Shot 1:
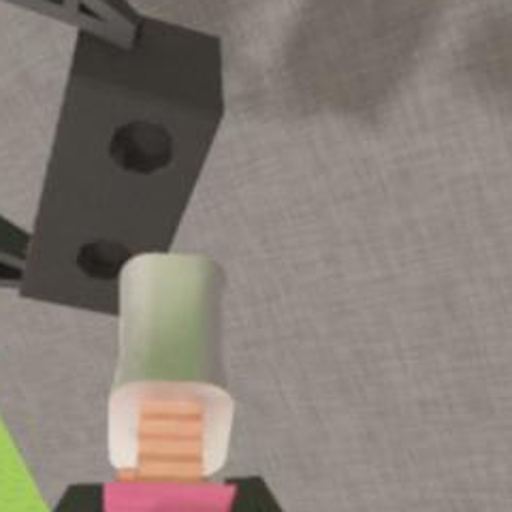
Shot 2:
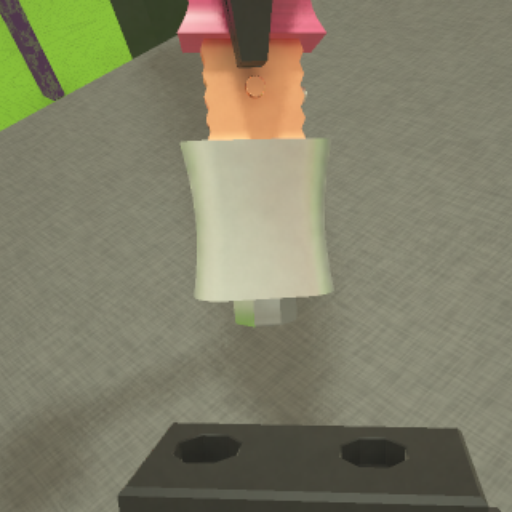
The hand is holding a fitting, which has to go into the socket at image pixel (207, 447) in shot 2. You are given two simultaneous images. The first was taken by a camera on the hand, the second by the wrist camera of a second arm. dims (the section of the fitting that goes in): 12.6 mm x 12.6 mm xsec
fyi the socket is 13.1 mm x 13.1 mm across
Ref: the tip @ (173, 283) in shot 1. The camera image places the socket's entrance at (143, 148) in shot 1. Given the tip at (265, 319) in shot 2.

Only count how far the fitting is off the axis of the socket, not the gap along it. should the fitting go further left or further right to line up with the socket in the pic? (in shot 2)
further left
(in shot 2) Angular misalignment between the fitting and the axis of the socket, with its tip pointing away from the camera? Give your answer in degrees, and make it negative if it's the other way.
0
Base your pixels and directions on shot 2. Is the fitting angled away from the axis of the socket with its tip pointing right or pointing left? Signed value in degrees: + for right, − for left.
1
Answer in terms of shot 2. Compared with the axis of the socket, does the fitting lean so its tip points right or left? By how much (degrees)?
Right, 1°
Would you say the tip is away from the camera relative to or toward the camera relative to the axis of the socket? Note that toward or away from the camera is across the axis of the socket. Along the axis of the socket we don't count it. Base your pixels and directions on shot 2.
Away
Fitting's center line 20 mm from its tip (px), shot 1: (171, 363)
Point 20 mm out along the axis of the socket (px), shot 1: (138, 213)
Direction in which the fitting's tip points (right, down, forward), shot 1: [-0.01, -0.70, 0.72]
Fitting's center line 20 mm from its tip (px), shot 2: (259, 220)
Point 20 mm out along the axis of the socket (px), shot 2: (200, 355)
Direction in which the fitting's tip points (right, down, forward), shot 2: [0.03, 0.95, 0.32]
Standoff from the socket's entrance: 24.8 mm
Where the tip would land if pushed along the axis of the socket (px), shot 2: (270, 428)
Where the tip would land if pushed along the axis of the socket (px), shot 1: (175, 200)
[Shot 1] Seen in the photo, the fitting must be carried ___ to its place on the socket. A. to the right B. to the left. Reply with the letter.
B
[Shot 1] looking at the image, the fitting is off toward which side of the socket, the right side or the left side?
the right side
